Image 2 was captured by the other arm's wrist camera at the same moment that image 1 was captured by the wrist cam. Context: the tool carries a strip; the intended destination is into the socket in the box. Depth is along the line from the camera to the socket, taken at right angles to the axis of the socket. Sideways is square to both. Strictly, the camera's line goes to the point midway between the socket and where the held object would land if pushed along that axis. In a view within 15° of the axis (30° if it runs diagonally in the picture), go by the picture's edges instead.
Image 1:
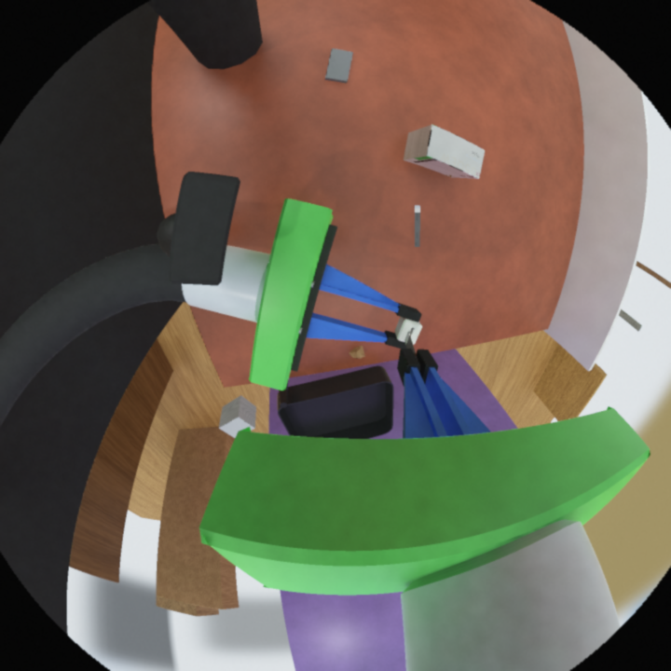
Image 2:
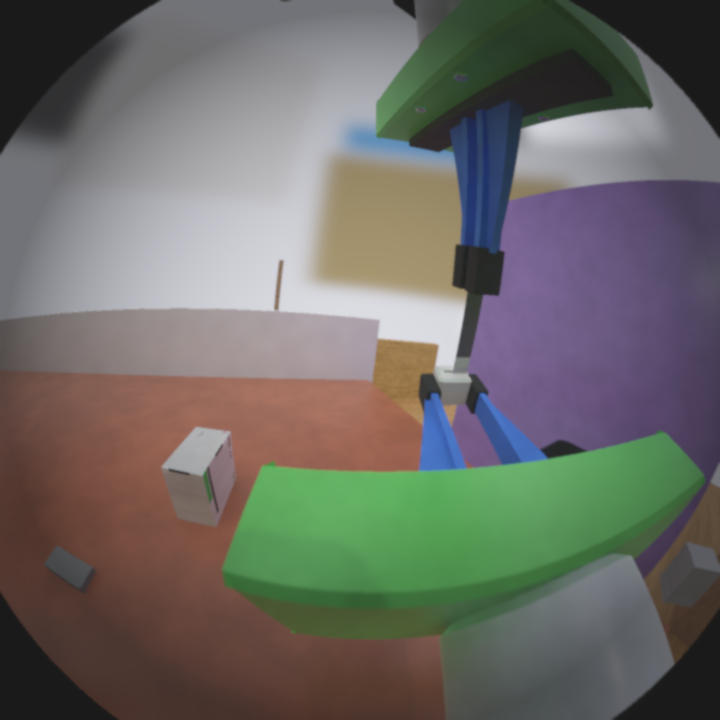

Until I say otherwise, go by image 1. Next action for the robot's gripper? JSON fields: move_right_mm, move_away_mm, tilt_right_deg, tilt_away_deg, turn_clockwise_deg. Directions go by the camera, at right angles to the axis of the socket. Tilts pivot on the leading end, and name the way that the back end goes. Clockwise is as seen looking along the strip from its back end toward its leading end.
{"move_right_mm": 3.6, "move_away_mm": -0.5, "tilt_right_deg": 3, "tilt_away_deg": 5, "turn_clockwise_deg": 1}
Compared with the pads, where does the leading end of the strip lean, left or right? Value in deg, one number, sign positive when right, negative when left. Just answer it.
+8
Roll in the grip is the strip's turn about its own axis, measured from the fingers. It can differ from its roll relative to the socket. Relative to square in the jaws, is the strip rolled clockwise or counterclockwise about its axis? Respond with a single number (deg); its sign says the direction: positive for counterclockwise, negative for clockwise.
-14
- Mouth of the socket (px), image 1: [410, 333]
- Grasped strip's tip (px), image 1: [406, 336]
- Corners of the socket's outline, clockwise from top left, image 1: [411, 327], [414, 328], [409, 338], [407, 338]
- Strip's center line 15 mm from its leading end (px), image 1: [408, 342]
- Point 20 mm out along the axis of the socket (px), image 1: [415, 343]
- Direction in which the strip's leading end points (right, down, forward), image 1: [0.16, -0.37, 0.91]
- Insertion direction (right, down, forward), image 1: [0.08, -0.42, 0.90]
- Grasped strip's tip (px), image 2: [459, 373]
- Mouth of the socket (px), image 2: [452, 371]
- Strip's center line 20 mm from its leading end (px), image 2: [466, 339]
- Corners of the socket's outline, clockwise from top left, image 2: [444, 370], [460, 370], [461, 372], [445, 372]
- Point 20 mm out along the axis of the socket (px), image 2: [459, 336]
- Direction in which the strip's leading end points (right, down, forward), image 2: [0.02, 0.80, 0.61]
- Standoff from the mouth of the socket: 0.3 mm
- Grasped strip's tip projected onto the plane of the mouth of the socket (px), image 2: [459, 373]
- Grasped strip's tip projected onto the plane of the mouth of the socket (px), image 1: [406, 335]
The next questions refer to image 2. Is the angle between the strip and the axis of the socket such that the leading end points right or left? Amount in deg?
1 degree left
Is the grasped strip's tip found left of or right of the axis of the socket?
Right
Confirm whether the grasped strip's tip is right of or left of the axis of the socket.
Right
